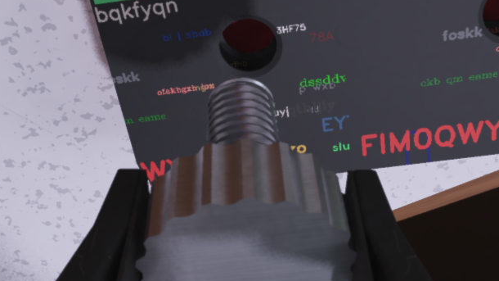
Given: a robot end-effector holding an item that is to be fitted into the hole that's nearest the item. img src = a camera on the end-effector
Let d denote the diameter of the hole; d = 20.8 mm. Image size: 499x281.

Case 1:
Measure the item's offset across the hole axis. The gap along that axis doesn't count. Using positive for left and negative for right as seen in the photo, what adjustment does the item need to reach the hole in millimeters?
-1.5 mm
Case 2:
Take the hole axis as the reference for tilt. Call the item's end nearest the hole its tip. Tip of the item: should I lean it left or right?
Right.
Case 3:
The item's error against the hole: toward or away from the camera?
Toward
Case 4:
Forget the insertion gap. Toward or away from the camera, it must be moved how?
Away from the camera
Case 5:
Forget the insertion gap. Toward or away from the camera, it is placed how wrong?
Too much toward the camera
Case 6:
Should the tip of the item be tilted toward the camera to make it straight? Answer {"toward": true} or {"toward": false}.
{"toward": false}
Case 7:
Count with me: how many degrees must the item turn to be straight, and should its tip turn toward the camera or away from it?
10.6 degrees, away from the camera.
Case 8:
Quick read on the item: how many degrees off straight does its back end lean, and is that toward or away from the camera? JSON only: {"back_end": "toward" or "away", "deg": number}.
{"back_end": "away", "deg": 10.6}
